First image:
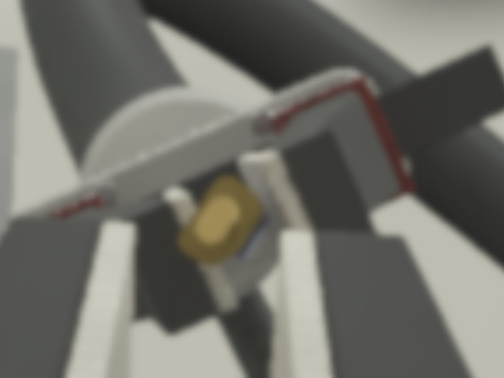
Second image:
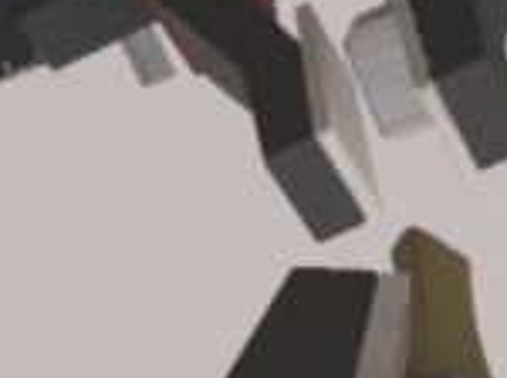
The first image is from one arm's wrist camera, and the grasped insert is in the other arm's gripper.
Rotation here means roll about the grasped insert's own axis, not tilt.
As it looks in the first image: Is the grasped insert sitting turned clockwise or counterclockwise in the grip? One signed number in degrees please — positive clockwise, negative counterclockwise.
-31
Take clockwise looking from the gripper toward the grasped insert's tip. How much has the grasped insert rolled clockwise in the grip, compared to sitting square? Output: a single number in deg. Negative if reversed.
31
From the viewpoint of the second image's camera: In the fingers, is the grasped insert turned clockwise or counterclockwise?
clockwise
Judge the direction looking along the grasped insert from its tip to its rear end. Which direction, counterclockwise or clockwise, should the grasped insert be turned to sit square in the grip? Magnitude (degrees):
clockwise, 31°
